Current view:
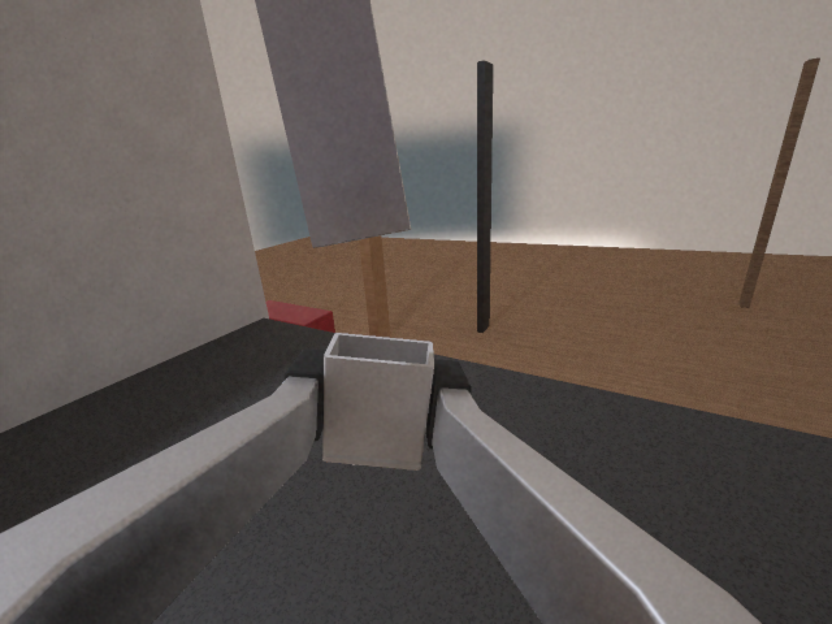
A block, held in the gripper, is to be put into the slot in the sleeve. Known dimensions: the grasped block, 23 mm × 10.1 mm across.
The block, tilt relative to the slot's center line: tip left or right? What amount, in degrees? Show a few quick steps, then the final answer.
Tip at [364, 238]
30 mm back along its center line: [336, 105]
If it were straight, that would be at [371, 97]
The difference has a component of 35.9 px left
At about 4.61 px/mm, that's 35.9 / 4.61 = 7.8 mm
Its rear end leans asin(7.8 / 30) = 15° that way, so its tip points right
Answer: right, 15°
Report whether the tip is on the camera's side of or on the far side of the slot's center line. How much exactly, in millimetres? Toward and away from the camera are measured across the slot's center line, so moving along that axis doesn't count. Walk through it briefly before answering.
Tip at [364, 238], slot at [381, 348]
Gap along the axis ≈ 29.0 mm
Pushed straight in, it lands at [358, 346]
Its miss has a component of 1.3 px away from the camera
Scale that way ≈ 1.66 px/mm
Offset = 1.3 / 1.66 = 0.8 mm
Answer: far side, 0.8 mm
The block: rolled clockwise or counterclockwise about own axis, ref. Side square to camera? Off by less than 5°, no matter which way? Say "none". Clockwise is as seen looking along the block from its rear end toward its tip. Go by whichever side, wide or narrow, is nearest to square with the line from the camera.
clockwise
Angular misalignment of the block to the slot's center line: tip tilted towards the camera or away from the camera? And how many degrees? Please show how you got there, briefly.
If it were straight, the block would be seen about 80° from end-on
It's seen about 91° from end-on
Its rear end leans 91 - 80 = 11° away from the camera, so its tip points towards the camera
Answer: towards, 11°
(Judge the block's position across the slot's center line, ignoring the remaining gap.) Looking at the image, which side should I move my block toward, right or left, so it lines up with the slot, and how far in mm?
Right, 6.1 mm
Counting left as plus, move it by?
-6.1 mm
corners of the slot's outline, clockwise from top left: [338, 334], [428, 343], [429, 364], [329, 355]
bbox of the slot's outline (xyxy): [329, 334, 429, 364]
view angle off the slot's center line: 64°
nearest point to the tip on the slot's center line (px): [389, 241]
